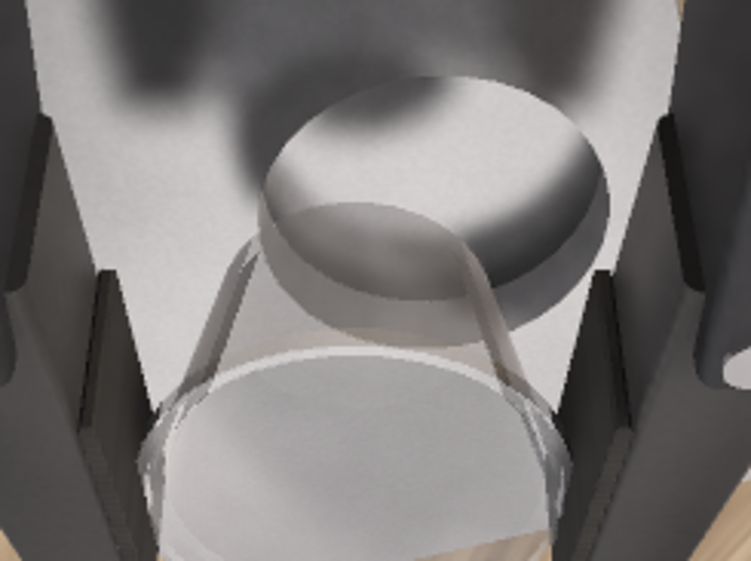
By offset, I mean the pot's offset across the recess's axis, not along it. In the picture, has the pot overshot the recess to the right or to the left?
It has overshot to the left.
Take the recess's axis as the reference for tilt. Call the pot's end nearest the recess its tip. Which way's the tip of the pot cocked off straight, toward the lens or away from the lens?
Away
